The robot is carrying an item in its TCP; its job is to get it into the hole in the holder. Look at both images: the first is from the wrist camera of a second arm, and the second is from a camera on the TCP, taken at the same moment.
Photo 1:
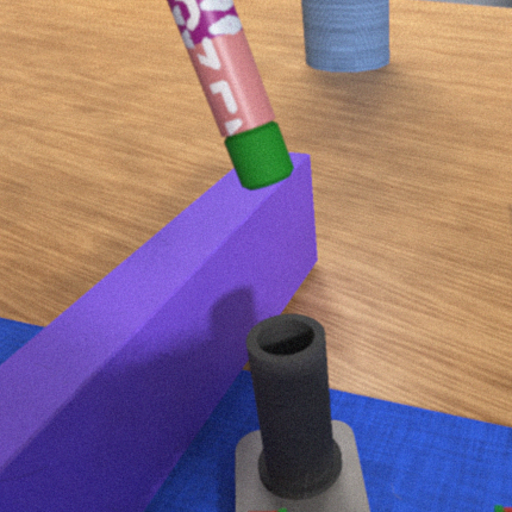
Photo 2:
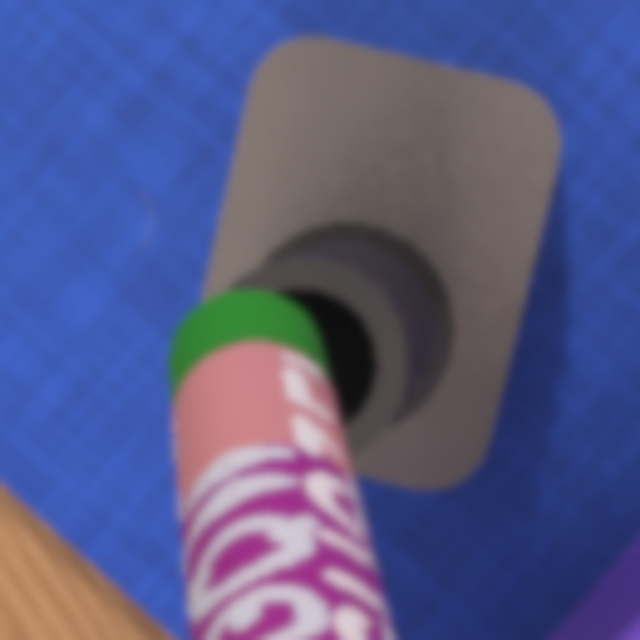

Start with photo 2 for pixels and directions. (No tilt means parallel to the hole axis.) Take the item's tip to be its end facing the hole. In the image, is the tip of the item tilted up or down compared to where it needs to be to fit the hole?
up

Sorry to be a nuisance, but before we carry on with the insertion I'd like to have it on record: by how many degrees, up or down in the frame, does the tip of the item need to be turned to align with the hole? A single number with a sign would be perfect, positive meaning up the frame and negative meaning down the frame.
-17.1°

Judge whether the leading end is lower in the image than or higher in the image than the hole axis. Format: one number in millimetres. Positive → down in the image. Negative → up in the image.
-3.9

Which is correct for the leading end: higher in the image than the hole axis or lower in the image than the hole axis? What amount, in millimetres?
higher, 3.9 mm

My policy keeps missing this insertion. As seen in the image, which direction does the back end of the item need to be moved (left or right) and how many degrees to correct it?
Left, 10.9 degrees

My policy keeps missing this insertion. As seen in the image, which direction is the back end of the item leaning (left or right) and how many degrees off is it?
Right, 10.9 degrees
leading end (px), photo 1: [269, 182]
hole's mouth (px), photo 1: [285, 337]
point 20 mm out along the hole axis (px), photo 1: [277, 260]
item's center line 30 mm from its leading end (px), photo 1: [205, 14]
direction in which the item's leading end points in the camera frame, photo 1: [0.31, 0.89, 0.35]
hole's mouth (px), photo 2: [301, 364]
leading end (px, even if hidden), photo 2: [244, 356]
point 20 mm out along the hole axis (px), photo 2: [271, 387]
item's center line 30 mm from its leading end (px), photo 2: [278, 560]
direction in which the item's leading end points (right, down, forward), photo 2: [-0.10, -0.43, 0.90]
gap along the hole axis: 39.4 mm
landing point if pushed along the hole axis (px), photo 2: [308, 317]
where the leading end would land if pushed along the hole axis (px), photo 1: [288, 347]

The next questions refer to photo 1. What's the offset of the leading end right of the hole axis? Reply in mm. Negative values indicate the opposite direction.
0.3

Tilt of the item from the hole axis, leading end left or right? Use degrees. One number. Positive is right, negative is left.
14.6
